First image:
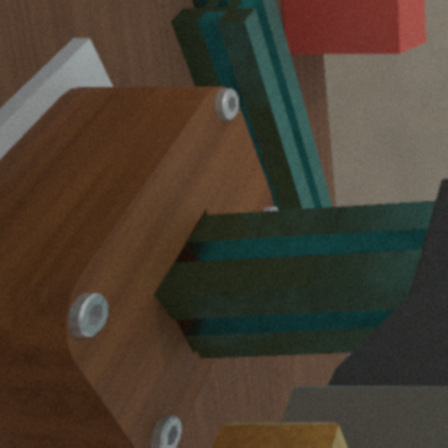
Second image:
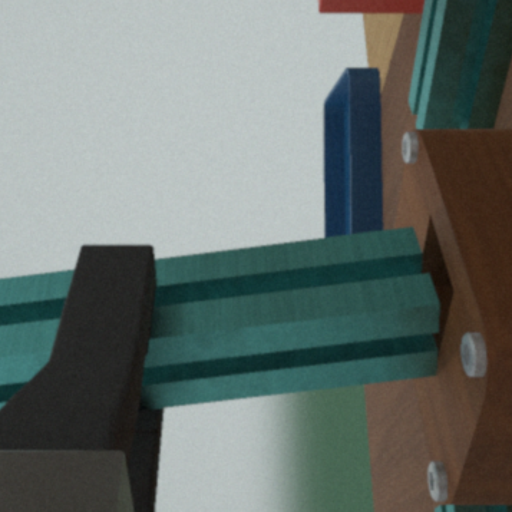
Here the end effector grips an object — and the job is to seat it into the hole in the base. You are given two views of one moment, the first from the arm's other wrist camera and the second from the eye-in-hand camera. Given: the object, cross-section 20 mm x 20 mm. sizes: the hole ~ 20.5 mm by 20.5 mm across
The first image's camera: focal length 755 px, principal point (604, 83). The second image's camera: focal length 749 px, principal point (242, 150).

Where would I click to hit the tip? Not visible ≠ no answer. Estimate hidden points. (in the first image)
(203, 285)

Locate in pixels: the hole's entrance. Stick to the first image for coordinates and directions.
(199, 280)

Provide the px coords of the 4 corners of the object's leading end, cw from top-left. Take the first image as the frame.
(204, 214), (244, 278), (201, 358), (153, 294)

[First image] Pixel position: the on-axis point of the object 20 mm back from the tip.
(296, 281)

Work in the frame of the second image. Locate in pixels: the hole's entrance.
(433, 288)

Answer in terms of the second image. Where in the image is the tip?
(424, 300)

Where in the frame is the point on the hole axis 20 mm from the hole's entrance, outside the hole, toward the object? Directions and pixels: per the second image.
(329, 288)

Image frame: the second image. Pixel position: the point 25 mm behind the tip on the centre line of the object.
(295, 315)

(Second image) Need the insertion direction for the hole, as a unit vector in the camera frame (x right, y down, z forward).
[1.00, 0.00, 0.00]

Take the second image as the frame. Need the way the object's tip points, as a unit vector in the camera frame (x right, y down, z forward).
[0.99, -0.13, -0.04]

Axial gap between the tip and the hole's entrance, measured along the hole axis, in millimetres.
1.9 mm

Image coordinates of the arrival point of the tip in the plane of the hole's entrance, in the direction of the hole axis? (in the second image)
(434, 300)

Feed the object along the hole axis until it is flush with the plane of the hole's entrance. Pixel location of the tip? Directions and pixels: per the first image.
(193, 285)

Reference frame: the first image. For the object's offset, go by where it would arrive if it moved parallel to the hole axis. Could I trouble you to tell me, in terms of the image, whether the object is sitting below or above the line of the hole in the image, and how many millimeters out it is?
Below, 1.0 mm

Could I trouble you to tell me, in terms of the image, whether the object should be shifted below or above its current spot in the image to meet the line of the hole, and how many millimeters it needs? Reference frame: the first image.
Above, 1.0 mm

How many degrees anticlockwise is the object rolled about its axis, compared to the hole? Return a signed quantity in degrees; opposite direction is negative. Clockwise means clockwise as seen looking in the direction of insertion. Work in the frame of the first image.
0

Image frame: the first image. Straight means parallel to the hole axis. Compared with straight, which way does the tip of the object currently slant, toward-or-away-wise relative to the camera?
Away from the camera

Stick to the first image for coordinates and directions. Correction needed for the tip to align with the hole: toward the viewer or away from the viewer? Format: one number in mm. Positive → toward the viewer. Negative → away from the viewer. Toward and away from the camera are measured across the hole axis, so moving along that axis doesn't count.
-2.0

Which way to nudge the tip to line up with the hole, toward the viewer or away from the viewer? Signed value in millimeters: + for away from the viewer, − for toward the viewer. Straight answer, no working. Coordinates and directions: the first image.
2.0

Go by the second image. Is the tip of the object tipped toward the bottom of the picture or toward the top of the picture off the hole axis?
up

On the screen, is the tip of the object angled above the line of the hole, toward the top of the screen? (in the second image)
Yes
